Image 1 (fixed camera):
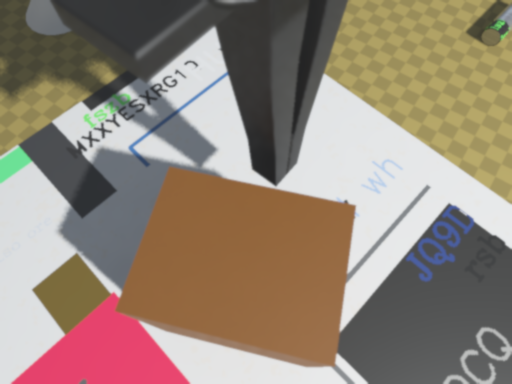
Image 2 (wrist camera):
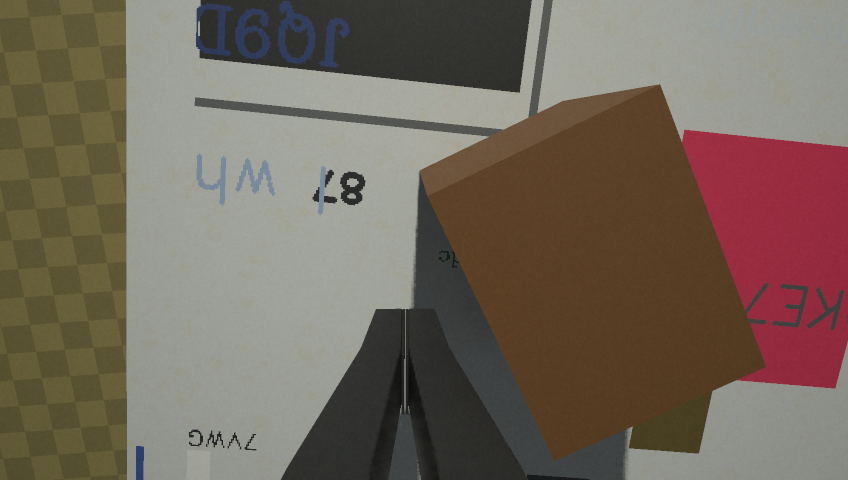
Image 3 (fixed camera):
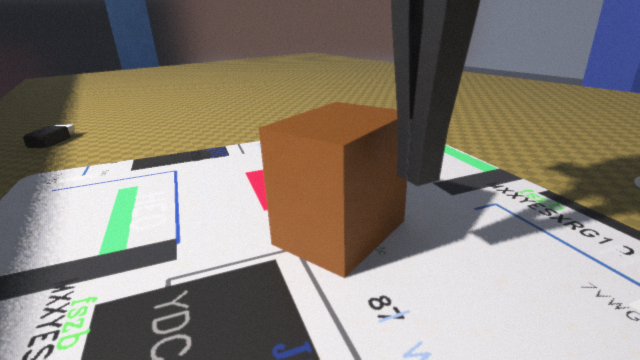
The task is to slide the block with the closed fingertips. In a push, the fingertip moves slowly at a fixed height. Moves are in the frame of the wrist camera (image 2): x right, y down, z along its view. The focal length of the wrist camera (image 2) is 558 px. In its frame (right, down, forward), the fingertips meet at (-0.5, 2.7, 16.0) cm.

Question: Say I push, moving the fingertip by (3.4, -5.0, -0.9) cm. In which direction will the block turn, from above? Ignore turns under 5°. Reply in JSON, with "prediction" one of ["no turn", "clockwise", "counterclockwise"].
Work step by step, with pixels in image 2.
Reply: The push goes from (405, 333) to (531, 154).
In image 2, it goes mostly up.
The center of mass is at (559, 249). Projected to the push's height, it's at (573, 261).
The push's line passes left of the center of mass.
Pushing up, left of the center of mass, turns it clockwise.
Answer: {"prediction": "clockwise"}

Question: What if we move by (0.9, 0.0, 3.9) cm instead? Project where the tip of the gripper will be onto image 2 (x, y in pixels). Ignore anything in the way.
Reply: (434, 315)

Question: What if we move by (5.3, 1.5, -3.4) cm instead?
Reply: (634, 424)

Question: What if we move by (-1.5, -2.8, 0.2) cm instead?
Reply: (354, 235)

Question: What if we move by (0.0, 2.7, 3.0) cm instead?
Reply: (408, 397)
